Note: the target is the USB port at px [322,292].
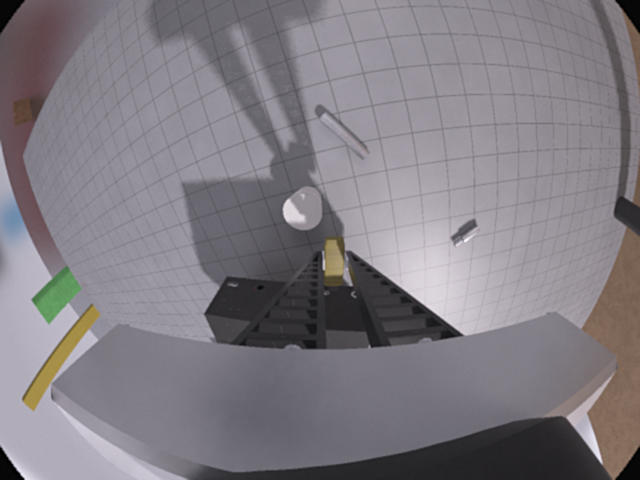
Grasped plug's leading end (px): (332, 290)
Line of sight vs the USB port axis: 47°
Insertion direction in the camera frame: [0.00, 0.87, 0.50]
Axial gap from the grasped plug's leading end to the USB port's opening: 8.8 mm
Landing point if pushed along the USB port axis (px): (332, 297)
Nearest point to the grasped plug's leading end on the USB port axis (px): (323, 284)
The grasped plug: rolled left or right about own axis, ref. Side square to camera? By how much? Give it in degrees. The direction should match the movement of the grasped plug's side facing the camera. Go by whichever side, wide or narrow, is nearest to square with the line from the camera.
Unclear from this view: probably between 11° left and 25° right. I'd look again from closer, or from another side.
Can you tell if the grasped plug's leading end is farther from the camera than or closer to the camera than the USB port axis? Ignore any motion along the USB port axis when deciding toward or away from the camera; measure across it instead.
Closer
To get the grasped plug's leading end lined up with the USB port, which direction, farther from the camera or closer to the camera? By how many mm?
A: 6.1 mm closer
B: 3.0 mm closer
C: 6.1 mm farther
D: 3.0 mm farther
C
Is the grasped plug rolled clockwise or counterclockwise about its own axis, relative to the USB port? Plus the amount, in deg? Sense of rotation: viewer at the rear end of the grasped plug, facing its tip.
Unclear from this view: somewhere between 4° clockwise and 32° counterclockwise. A closer look or another angle would help.
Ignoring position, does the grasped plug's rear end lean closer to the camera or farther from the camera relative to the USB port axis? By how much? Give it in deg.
2° closer
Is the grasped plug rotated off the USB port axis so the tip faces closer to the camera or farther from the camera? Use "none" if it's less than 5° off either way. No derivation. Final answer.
none
